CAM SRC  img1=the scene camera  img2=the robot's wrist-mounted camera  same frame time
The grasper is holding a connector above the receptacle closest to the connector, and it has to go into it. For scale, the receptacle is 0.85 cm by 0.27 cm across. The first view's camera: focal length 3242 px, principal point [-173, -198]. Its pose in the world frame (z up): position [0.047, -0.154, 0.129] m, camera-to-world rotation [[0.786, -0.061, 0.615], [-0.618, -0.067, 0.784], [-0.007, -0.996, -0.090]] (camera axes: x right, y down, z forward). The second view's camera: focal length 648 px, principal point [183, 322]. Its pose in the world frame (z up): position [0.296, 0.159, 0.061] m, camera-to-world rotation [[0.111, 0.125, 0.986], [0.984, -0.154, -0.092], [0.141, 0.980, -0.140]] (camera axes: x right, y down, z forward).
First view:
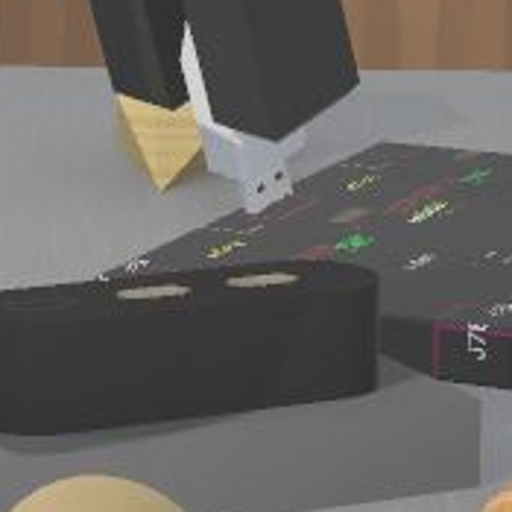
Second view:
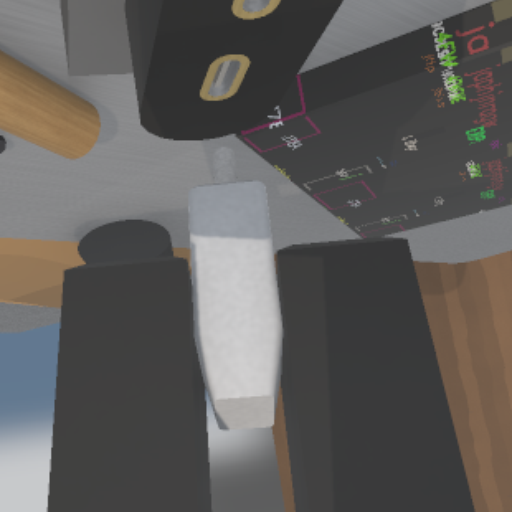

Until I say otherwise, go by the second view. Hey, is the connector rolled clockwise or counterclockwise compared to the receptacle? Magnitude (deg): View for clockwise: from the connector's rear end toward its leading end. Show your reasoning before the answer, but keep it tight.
Across its leading end, its midline runs from [214, 171] to [235, 169]
Matched to the receptacle, that would run from [214, 169] to [235, 171]
So it's rolled about 14° counterclockwise
Answer: Counterclockwise, 14°
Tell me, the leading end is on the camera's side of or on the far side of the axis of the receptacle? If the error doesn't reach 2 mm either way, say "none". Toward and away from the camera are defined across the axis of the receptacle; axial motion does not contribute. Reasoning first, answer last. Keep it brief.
The second view: leading end at [224, 170], receptacle at [223, 78]
The first view: leading end at [268, 200], receptacle at [262, 280]
Let g be the gap along the axis, d the offset away from the second view's camera, and s the offset to the right in the second view
s ≈ -1.6 mm
In the second view it looks 10.1 mm out along the axis: 0.88 g + 0.47 d + 0.01 s = 10.1
In the first view it looks 0.8 mm across the axis (right is positive): 0.68 d - 0.73 s = 0.8
Solving: g = 11.8 mm, d = -0.5 mm
Answer: none
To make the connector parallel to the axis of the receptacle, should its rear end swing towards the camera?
No
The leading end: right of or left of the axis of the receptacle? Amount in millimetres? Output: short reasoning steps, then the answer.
Leading end at [224, 170], receptacle at [223, 78]
Gap along the axis ≈ 11.7 mm
Pushed straight in, it lands at [210, 79]
Its miss has a component of 13.4 px left
Scale that way ≈ 8.22 px/mm
Offset = 13.4 / 8.22 = 1.6 mm
Answer: Left, 1.6 mm
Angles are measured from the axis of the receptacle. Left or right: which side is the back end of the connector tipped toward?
Left
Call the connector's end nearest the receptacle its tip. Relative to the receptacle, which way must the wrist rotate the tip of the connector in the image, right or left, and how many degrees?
Left, 3 degrees
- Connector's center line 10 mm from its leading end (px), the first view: [253, 139]
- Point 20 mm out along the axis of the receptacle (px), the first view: [262, 140]
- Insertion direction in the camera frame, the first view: [0.01, 1.00, 0.09]
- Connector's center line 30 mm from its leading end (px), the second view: [244, 404]
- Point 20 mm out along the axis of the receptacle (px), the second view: [249, 235]
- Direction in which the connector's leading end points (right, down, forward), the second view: [-0.03, -0.87, 0.49]
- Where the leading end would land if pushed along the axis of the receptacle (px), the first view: [268, 282]
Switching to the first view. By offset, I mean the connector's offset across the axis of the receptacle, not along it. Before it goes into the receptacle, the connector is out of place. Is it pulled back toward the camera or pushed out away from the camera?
Pulled back
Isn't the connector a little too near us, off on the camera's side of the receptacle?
Yes
